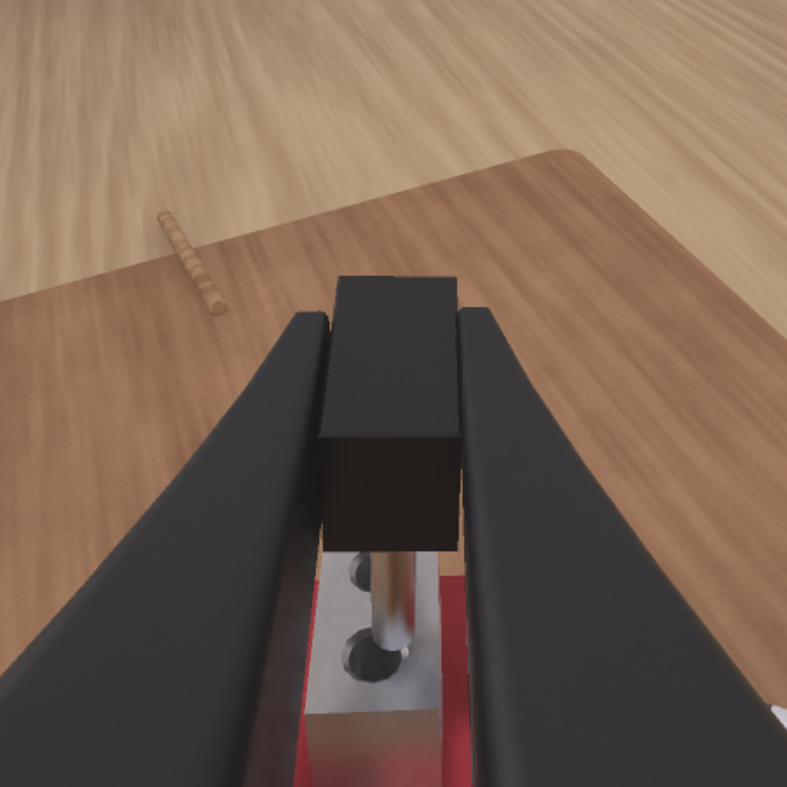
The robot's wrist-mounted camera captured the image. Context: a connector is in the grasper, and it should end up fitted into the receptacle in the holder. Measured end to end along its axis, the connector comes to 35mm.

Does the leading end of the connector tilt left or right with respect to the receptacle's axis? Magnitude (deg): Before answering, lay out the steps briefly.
Leading end at (395, 588)
30 mm back along its center line: (394, 387)
If it were straight, that would be at (383, 383)
The difference has a component of 10.8 px right
At about 9.84 px/mm, that's 10.8 / 9.84 = 1.1 mm
Its back end leans asin(1.1 / 30) = 2° that way, so its leading end points left
So: 2° left
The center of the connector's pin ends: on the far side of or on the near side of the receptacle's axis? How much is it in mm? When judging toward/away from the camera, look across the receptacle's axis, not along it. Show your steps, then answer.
Leading end at (395, 588), receptacle at (377, 609)
Gap along the axis ≈ 2.8 mm
Pushed straight in, it lands at (396, 604)
Its miss has a component of 2.8 px to the far side
Scale that way ≈ 7.0 px/mm
Offset = 2.8 / 7.0 = 0.4 mm
So: 0.4 mm to the far side
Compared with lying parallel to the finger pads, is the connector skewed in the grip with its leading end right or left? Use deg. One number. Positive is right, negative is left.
-2
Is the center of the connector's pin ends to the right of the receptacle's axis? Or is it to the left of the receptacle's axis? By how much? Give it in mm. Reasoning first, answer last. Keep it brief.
Leading end at (395, 588), receptacle at (377, 609)
Gap along the axis ≈ 2.8 mm
Pushed straight in, it lands at (396, 604)
Its miss has a component of 19.2 px right
Scale that way ≈ 8.65 px/mm
Offset = 19.2 / 8.65 = 2.2 mm
So: 2.2 mm right
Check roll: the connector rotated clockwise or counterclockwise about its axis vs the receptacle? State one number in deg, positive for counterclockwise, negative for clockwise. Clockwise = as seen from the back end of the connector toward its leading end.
0
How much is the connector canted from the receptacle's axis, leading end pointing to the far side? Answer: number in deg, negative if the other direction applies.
1
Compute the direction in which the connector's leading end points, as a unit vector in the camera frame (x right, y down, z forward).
[-0.04, 0.87, 0.50]
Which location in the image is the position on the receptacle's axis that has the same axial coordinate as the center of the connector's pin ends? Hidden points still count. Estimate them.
(376, 592)
